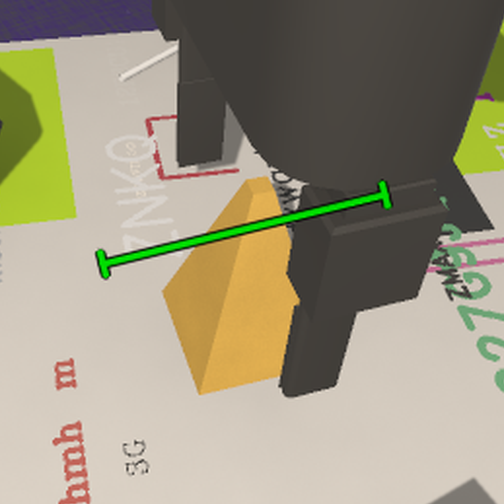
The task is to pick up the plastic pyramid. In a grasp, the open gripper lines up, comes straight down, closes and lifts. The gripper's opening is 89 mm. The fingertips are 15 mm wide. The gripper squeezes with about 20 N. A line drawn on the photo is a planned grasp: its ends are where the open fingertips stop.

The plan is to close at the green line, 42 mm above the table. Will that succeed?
Yes.
